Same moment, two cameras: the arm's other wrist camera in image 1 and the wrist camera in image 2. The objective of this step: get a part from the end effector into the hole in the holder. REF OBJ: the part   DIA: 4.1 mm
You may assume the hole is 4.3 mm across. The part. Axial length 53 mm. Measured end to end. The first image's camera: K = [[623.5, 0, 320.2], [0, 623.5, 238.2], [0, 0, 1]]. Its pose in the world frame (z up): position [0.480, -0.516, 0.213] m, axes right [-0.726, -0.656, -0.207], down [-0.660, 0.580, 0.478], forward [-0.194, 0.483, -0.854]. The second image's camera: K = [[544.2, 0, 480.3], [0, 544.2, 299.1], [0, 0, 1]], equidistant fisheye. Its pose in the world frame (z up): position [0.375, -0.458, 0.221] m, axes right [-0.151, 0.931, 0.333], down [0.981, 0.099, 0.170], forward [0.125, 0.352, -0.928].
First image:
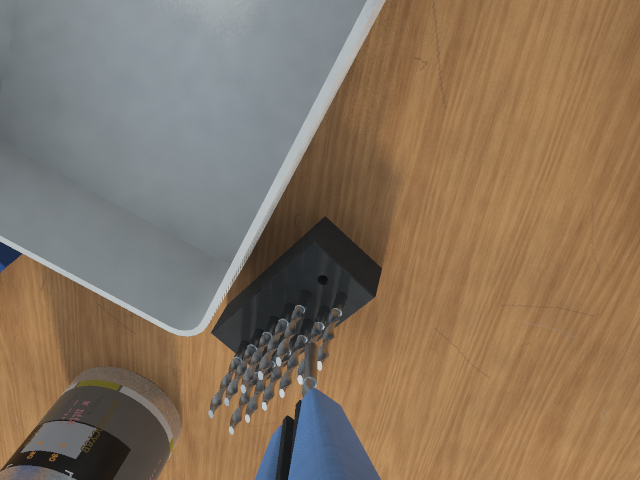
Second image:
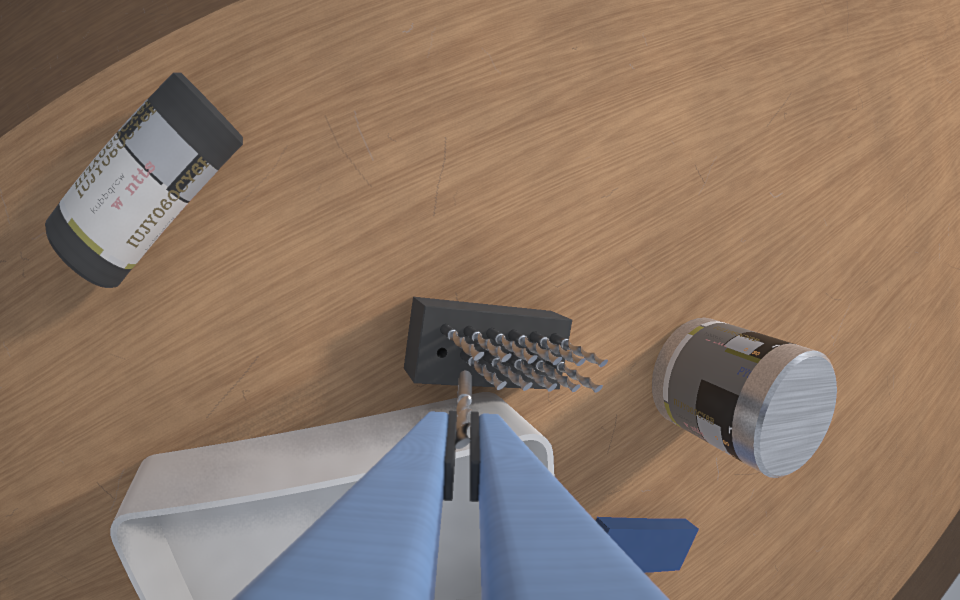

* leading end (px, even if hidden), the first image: (311, 347)
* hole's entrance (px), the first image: (322, 280)
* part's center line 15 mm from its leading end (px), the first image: (310, 369)
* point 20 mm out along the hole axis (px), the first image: (311, 310)
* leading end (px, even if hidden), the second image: (465, 376)
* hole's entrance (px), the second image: (442, 352)
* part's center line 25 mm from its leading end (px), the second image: (464, 402)
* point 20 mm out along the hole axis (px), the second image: (456, 367)
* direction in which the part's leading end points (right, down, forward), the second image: [-0.02, -0.16, 0.99]
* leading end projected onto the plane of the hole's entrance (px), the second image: (433, 345)
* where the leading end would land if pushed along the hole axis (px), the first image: (335, 279)
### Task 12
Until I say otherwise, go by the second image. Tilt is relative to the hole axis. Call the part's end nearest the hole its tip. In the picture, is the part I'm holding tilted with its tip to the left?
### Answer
No
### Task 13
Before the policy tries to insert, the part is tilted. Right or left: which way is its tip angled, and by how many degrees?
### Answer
Right, 18 degrees
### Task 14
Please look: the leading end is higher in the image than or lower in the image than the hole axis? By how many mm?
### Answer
3.5 mm higher
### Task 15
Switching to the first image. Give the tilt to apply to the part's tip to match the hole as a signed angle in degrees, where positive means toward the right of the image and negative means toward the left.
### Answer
+6°
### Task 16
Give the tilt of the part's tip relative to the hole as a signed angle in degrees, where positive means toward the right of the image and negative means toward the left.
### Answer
-6°
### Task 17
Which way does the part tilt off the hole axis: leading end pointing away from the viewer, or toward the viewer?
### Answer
away
